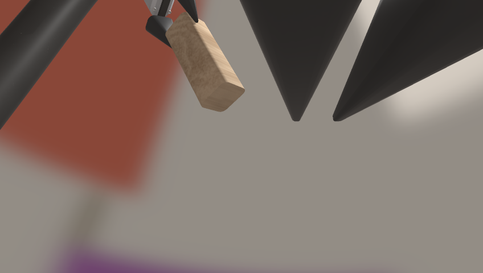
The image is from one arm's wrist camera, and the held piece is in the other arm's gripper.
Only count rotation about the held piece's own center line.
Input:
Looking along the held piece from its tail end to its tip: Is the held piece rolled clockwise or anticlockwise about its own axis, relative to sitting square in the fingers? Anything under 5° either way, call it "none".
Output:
Anticlockwise
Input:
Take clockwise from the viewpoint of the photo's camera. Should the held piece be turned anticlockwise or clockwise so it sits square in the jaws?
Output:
Anticlockwise
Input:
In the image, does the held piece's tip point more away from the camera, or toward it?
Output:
Toward
